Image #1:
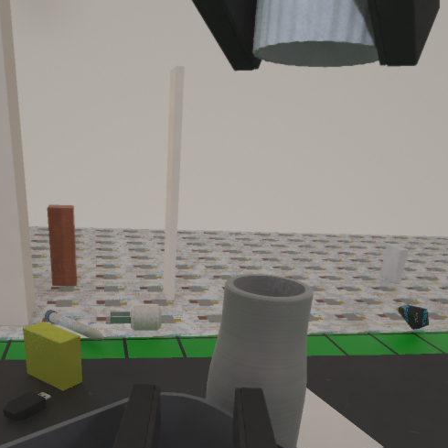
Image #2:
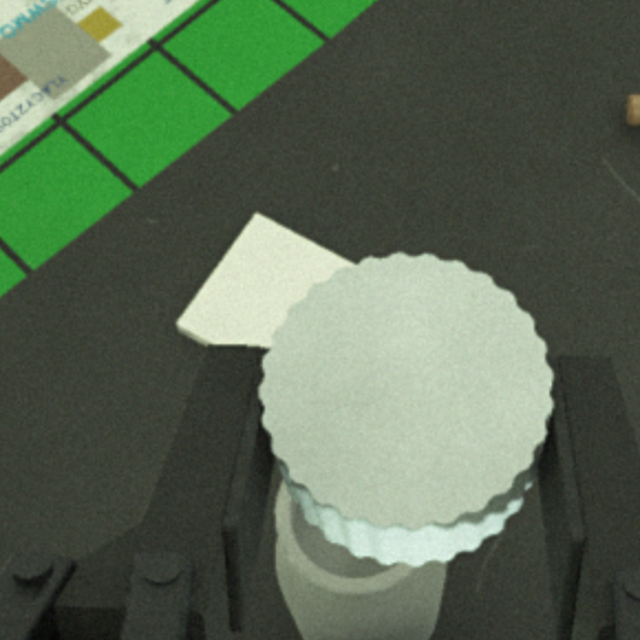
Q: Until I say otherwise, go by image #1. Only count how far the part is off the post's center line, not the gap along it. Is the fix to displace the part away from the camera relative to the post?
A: Yes
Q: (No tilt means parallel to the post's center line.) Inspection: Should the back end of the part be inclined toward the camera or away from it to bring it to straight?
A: The back end should be inclined 2° toward the camera.
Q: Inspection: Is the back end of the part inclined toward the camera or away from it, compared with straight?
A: The back end is inclined 2° away from the camera.
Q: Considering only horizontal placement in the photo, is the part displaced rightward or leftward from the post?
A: It's displaced rightward.
